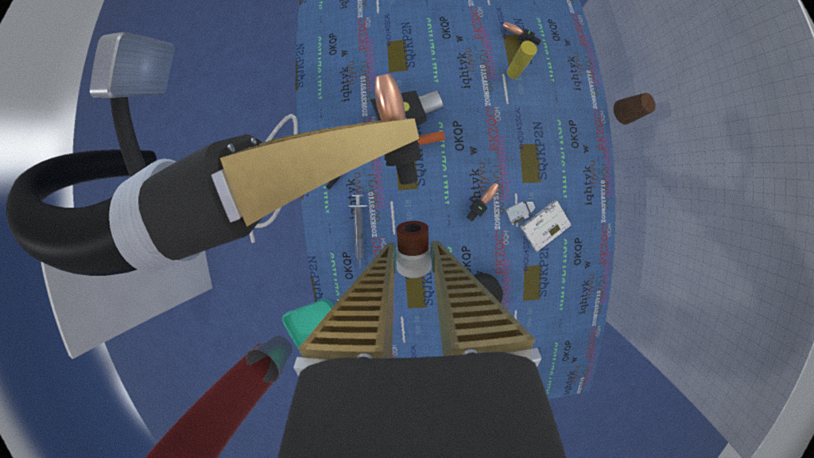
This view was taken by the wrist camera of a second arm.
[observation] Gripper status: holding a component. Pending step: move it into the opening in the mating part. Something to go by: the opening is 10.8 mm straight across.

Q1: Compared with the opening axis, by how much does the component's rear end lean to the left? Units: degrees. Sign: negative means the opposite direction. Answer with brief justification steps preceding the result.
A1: Tip at (409, 181)
50 mm back along its center line: (388, 96)
If it were straight, that would be at (404, 93)
The difference has a component of 17.1 px to the left
At about 1.88 px/mm, that's 17.1 / 1.88 = 9.1 mm
Its rear end leans asin(9.1 / 50) = 10° that way, so its tip points to the right
Final answer: 10
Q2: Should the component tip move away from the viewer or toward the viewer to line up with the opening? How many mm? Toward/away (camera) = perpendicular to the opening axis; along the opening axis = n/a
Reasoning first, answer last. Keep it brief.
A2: Tip at (409, 181), opening at (412, 227)
Gap along the axis ≈ 27.8 mm
Pushed straight in, it lands at (410, 224)
Its miss has a component of 3.8 px away from the viewer
Scale that way ≈ 0.76 px/mm
Offset = 3.8 / 0.76 = 5.0 mm
Final answer: 5.0 mm toward
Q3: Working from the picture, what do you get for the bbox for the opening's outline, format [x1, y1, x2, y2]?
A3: [403, 223, 421, 232]
